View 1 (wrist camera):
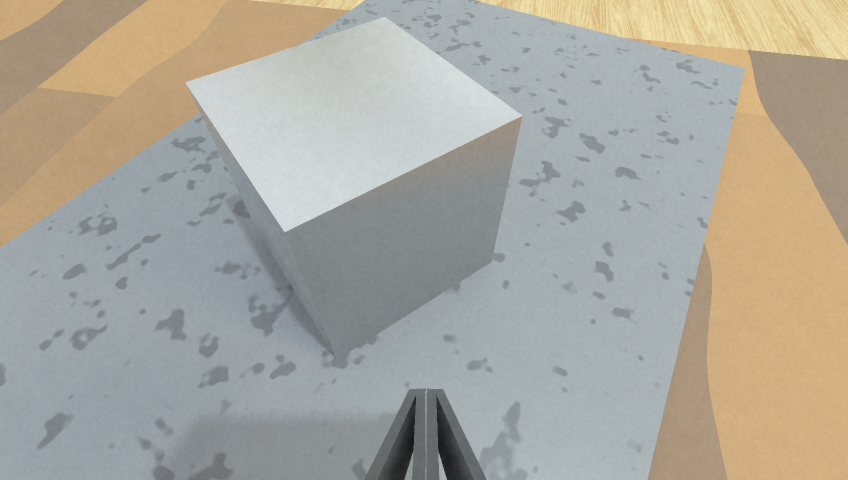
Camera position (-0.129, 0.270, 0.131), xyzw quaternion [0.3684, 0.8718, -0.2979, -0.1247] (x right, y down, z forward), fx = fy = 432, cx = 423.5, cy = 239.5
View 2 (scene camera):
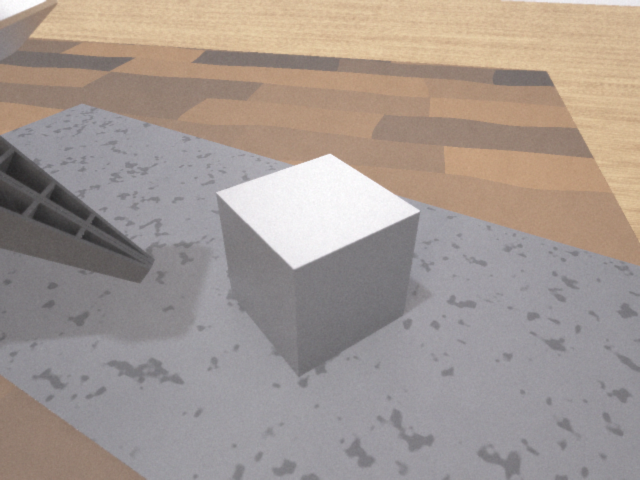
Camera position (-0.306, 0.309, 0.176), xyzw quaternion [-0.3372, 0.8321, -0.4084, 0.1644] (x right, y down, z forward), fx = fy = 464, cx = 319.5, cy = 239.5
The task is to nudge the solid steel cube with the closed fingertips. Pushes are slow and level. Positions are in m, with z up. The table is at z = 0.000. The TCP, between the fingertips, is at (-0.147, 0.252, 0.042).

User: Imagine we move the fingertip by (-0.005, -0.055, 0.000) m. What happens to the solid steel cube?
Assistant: It slides, and turns clockwise by about 20° (seen from above).

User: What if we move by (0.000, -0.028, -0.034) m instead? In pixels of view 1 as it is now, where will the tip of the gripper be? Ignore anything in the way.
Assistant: (356, 376)

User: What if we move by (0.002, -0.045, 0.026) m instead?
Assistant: (250, 213)

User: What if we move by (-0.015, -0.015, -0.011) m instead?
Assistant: (425, 336)

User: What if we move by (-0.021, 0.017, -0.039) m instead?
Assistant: (522, 441)

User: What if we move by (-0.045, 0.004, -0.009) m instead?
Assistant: (557, 305)

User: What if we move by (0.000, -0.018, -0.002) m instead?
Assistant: (366, 353)

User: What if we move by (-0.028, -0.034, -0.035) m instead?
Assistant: (411, 304)
